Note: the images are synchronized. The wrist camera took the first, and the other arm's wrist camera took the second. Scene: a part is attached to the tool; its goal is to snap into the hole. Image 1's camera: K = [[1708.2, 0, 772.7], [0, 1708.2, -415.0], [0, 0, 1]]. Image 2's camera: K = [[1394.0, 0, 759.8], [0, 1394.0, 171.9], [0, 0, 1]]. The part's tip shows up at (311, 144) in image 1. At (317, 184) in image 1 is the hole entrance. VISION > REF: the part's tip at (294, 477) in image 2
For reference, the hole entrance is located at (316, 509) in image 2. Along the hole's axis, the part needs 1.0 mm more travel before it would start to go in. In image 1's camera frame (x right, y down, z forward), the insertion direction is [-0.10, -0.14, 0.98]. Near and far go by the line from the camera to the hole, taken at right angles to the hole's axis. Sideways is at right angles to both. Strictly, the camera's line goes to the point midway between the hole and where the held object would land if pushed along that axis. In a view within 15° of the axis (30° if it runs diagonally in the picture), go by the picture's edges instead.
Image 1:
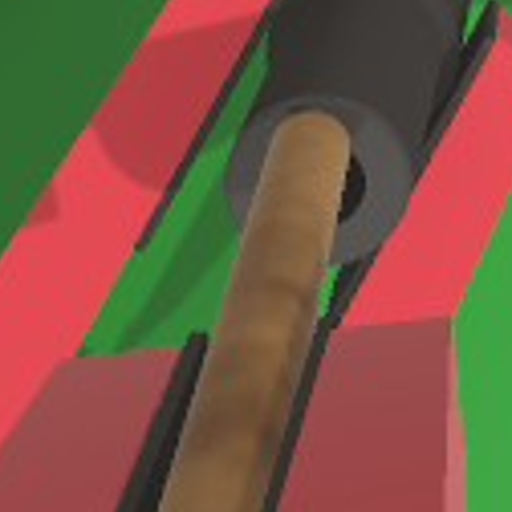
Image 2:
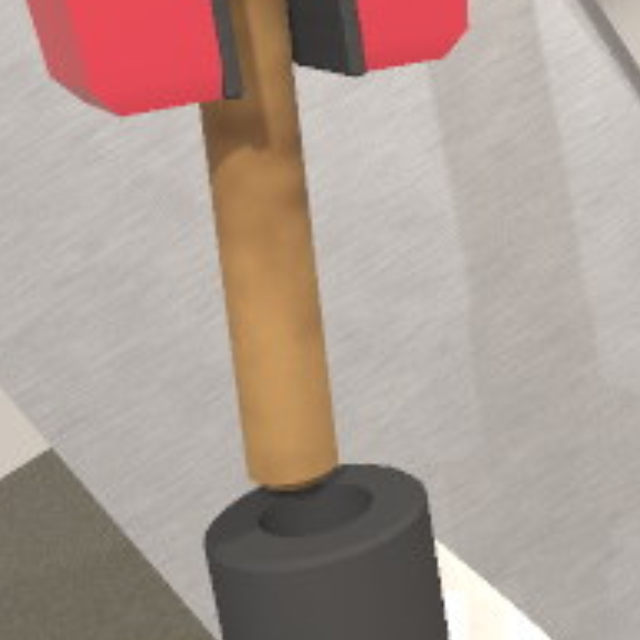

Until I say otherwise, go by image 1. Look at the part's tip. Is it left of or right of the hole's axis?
left

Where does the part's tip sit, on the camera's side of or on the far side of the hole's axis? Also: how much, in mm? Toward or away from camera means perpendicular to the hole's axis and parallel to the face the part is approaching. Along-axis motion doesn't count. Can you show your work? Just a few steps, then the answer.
Image 1: tip at (311, 144), hole at (317, 184)
Image 2: tip at (294, 477), hole at (316, 509)
Let g be the gap along the axis, d the offset away from image 1's camera, and s the offset to the right in image 1
s ≈ -1.4 mm
In image 1 it looks -2.5 mm out along the axis: 0.48 g + 0.88 d + 0.01 s = -2.5
In image 2 it looks 2.3 mm out along the axis: 0.91 g - 0.41 d - 0.05 s = 2.3
Solving: g = 0.9 mm, d = -3.3 mm
=> camera's side, 3.3 mm

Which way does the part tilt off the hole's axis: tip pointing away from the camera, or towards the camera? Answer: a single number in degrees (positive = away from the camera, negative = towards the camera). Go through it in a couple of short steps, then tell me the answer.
If it were straight, the part would be seen about 27° from end-on
It's seen about 26° from end-on
Its rear end leans 27 - 26 = 1° towards the camera, so its tip points away from the camera
=> 1

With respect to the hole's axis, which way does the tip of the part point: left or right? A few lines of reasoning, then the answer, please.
Tip at (311, 144)
30 mm back along its center line: (248, 393)
If it were straight, that would be at (218, 397)
The difference has a component of 26.5 px right
At about 18.32 px/mm, that's 26.5 / 18.32 = 1.4 mm
Its rear end leans asin(1.4 / 30) = 3° that way, so its tip points left
=> left
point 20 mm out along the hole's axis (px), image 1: (263, 343)
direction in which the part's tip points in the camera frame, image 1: [-0.15, -0.14, 0.98]
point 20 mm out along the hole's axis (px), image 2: (262, 204)
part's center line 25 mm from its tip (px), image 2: (248, 96)
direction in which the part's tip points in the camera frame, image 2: [0.04, 0.98, 0.21]
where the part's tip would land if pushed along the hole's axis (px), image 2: (297, 490)
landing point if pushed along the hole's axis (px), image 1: (313, 137)

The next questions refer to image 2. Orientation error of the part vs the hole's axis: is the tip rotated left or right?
left

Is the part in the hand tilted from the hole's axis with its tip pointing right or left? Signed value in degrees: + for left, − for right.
3
